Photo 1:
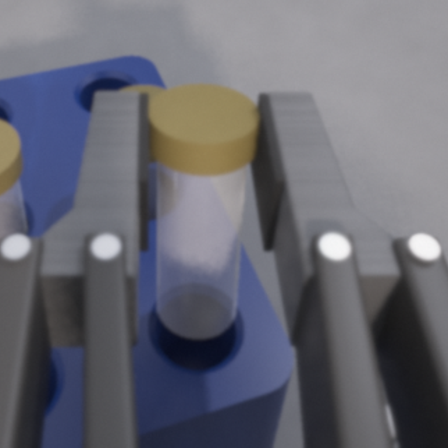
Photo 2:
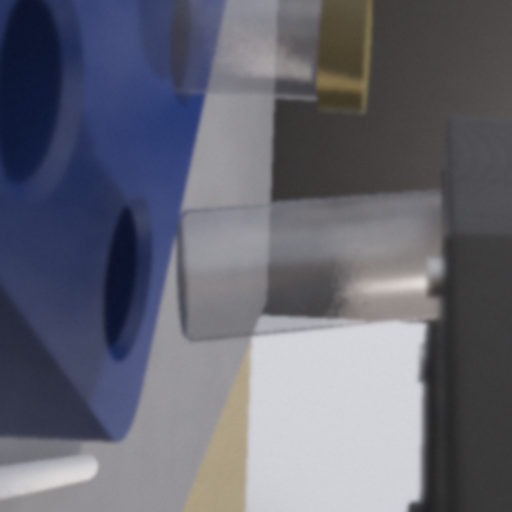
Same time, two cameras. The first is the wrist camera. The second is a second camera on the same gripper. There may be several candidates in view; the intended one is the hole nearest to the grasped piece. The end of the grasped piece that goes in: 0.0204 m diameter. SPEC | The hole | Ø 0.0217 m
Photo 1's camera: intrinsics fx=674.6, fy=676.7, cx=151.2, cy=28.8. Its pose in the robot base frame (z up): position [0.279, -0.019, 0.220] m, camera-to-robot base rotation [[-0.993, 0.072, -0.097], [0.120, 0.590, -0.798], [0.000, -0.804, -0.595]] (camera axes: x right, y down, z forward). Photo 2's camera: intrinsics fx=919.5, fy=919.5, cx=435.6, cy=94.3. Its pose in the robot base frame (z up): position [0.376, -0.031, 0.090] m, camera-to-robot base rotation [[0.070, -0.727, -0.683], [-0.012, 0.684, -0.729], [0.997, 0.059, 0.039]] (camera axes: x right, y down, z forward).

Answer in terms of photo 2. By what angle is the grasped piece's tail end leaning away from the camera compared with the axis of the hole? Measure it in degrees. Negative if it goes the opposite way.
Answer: 7.2

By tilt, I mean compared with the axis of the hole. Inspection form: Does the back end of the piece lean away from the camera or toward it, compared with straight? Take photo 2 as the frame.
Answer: The back end leans 7.2° away from the camera.

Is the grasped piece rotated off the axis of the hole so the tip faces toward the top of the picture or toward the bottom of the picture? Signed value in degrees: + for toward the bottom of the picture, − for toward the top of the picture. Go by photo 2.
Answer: 8.1

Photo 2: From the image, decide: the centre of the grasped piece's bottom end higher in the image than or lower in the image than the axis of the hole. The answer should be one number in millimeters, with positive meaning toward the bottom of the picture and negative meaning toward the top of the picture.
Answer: -0.4

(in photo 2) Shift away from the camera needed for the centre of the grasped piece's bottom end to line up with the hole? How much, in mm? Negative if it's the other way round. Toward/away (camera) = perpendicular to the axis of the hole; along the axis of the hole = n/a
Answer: -0.1
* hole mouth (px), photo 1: (196, 326)
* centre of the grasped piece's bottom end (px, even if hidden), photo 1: (196, 308)
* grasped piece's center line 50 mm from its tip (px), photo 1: (202, 148)
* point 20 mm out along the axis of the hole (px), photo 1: (199, 282)
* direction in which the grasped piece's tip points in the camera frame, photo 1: [0.00, 0.90, 0.43]
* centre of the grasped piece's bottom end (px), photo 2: (182, 275)
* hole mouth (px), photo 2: (130, 276)
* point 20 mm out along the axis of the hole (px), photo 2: (260, 282)
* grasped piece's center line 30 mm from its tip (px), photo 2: (374, 258)
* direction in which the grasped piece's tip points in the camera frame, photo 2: [-0.98, 0.05, -0.19]
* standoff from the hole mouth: 7.9 mm
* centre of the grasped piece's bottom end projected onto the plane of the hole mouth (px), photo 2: (130, 273)
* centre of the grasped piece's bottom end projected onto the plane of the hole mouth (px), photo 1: (195, 324)
